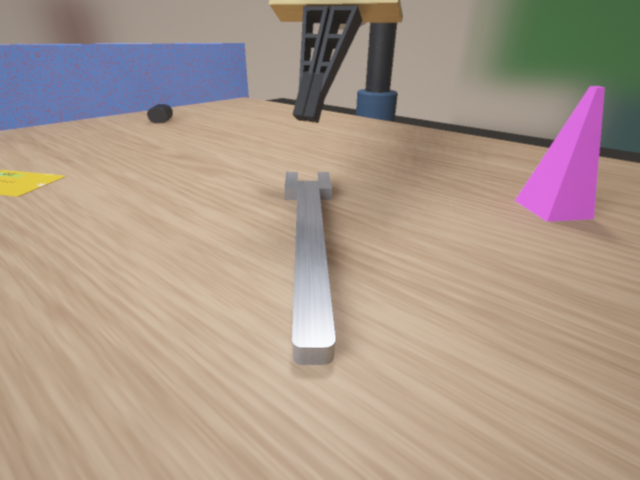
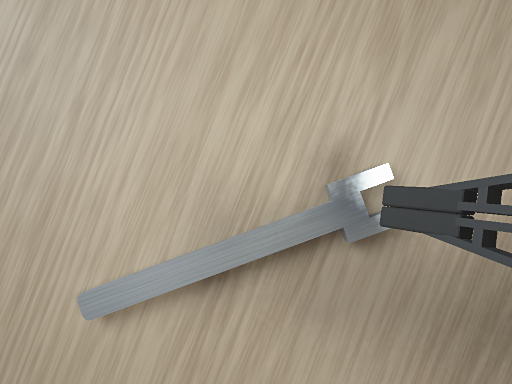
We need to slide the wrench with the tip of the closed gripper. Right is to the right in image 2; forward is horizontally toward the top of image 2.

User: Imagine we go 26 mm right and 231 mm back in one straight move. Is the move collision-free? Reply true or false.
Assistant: false
